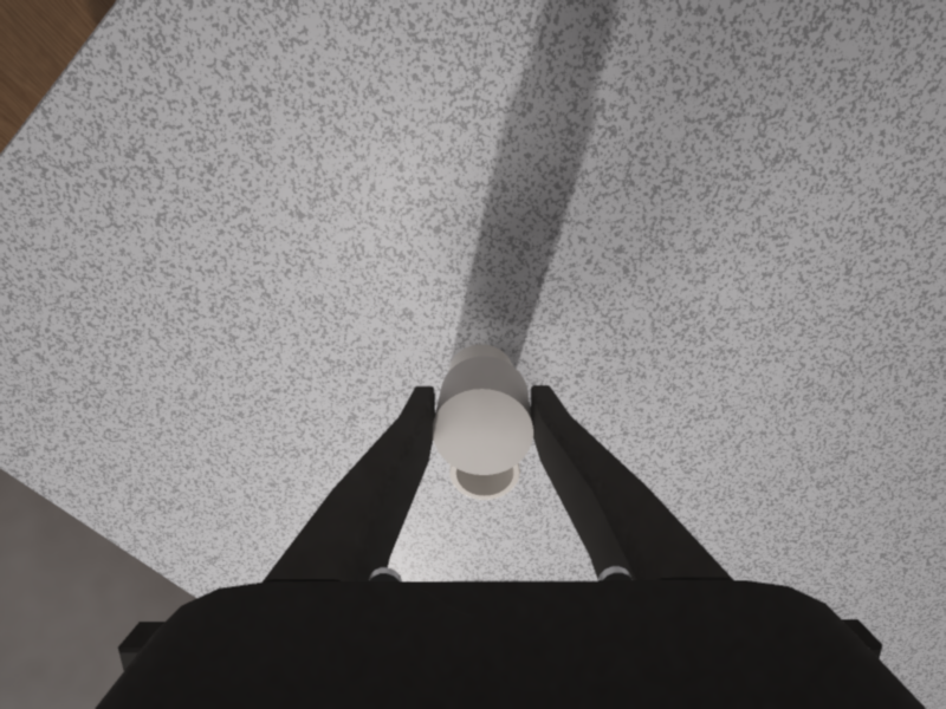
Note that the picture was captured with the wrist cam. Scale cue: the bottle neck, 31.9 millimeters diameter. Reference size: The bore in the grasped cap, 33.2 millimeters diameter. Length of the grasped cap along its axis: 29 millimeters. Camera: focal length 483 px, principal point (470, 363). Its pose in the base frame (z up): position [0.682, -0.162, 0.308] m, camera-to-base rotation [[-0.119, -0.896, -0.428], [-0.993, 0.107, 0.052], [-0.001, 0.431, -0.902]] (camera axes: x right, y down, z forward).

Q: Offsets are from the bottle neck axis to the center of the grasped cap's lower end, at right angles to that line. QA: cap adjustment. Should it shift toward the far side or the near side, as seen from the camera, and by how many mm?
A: Far side, 40.4 mm
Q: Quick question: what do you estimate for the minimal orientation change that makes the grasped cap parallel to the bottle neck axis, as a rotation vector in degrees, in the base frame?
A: [2, -1, 0]
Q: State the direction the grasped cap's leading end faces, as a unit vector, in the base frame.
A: [-0.03, -0.04, -1.00]
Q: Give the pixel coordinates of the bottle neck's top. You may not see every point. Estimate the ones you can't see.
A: (484, 473)
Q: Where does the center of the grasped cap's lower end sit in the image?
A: (484, 396)
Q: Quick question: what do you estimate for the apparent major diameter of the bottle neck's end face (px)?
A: 68
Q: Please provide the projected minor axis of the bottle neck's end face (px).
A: 54
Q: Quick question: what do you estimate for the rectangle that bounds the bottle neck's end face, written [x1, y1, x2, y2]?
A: [451, 445, 518, 499]
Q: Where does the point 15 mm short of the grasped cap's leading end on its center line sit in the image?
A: (483, 414)
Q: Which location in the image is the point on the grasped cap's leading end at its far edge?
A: (485, 433)
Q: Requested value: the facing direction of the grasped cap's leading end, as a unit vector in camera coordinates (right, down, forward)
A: [0.04, -0.41, 0.91]
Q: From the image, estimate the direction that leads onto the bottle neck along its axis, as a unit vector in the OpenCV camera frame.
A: [0.00, -0.43, 0.90]
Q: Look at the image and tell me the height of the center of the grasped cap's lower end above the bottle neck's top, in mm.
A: 1.0
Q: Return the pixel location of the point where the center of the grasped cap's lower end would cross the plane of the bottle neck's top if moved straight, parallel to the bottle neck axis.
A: (484, 394)
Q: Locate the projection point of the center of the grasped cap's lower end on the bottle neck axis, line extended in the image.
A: (484, 474)
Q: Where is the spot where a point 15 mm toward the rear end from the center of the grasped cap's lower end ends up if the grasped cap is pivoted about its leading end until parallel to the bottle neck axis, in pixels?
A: (485, 415)
